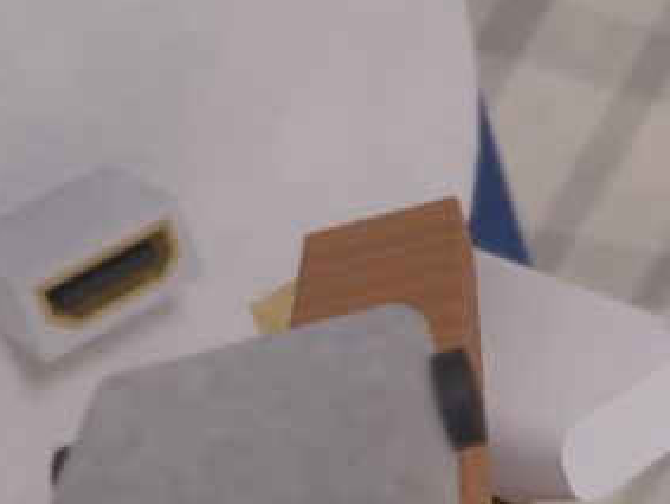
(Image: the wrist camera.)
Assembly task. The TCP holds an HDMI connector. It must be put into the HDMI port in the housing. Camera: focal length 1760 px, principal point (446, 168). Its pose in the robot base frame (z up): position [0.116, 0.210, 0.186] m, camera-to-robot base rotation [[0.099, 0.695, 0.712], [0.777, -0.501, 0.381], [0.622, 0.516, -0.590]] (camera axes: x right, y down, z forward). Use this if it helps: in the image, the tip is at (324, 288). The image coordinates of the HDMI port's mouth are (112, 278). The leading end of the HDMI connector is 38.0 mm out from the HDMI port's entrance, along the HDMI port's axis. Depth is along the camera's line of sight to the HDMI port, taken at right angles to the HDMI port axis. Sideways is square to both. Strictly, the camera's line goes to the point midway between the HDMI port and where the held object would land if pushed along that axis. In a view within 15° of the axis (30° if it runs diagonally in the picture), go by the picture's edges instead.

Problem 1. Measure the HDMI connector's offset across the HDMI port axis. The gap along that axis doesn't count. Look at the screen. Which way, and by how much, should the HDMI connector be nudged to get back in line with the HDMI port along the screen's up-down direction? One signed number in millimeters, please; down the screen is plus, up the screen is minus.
+8.7 mm
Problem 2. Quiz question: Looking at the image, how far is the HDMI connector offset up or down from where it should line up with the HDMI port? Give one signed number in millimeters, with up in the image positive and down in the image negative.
+8.7 mm
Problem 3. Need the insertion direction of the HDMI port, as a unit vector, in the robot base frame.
[0.38, -0.03, -0.93]
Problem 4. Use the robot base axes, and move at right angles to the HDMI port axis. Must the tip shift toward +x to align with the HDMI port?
Yes
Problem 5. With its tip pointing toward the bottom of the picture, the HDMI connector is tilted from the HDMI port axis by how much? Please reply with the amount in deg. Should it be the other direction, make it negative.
1
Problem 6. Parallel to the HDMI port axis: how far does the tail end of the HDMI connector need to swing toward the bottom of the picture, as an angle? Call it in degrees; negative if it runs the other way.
1
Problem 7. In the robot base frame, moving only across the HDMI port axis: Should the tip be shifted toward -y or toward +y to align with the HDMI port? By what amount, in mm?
-y, 6.2 mm
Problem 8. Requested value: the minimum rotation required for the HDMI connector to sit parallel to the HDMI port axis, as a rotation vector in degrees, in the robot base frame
[0, 3, 0]
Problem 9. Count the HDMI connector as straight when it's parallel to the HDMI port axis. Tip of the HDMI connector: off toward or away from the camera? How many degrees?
Away, 3°
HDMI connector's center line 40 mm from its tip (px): (615, 421)
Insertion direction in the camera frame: [-0.56, -0.20, 0.80]
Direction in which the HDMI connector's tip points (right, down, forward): [-0.54, -0.16, 0.83]
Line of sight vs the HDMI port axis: 28°
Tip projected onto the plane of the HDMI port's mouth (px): (137, 194)
